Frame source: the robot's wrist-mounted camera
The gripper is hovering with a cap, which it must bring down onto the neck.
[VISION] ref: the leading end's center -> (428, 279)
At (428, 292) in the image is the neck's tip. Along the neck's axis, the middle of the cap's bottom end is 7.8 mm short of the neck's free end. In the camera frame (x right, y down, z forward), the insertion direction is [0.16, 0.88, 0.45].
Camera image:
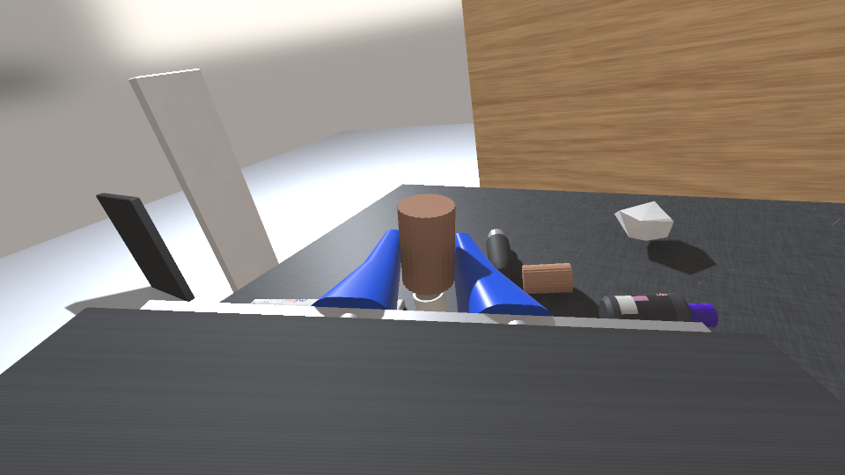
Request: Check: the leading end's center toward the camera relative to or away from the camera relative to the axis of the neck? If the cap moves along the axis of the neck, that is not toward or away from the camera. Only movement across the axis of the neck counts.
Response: toward

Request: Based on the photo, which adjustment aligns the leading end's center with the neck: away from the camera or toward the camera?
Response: away
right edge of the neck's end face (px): (444, 289)
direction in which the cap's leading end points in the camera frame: [0.03, 0.87, 0.50]
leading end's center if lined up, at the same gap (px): (425, 274)
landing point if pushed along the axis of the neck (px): (431, 297)
